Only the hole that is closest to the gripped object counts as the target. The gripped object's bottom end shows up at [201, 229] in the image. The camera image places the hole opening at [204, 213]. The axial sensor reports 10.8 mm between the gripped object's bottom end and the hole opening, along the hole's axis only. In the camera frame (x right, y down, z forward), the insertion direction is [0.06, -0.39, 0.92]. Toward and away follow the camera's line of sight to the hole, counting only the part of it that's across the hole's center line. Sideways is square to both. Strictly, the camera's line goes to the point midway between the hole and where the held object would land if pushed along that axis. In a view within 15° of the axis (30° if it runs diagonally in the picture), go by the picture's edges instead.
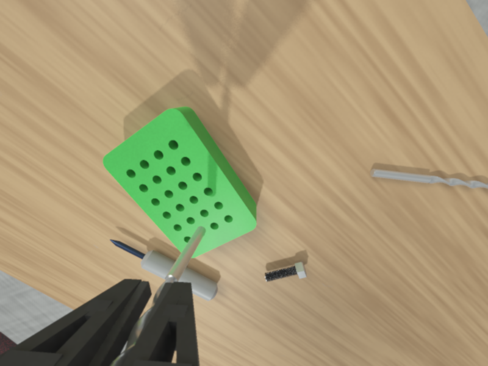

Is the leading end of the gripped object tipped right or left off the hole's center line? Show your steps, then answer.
Leading end at [201, 229]
30 mm back along its center line: [158, 301]
If it were straight, that would be at [170, 305]
The difference has a component of 12.5 px left
At about 4.24 px/mm, that's 12.5 / 4.24 = 2.9 mm
Its rear end leans asin(2.9 / 30) = 6° that way, so its leading end points right
Answer: right
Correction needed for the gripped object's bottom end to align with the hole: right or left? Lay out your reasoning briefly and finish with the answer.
Leading end at [201, 229], hole at [204, 213]
Gap along the axis ≈ 10.8 mm
Pushed straight in, it lands at [208, 214]
Its miss has a component of 3.8 px right
Scale that way ≈ 2.39 px/mm
Offset = 3.8 / 2.39 = 1.6 mm
Answer: left
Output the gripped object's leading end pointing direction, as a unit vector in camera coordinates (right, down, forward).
[0.15, -0.36, 0.92]
